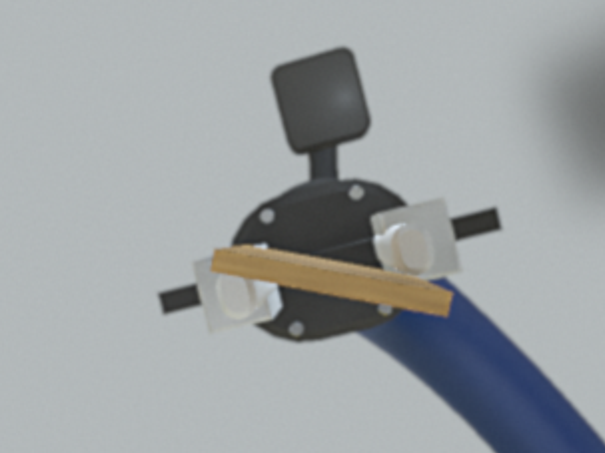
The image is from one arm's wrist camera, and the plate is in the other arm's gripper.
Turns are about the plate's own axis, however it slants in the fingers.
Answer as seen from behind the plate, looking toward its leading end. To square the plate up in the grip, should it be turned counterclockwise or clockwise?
Clockwise
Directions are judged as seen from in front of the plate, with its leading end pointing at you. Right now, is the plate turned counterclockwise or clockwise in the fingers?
Clockwise
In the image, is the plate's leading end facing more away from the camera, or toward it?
Toward
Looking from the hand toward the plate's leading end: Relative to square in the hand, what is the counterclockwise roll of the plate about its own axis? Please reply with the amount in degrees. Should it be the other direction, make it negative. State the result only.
25
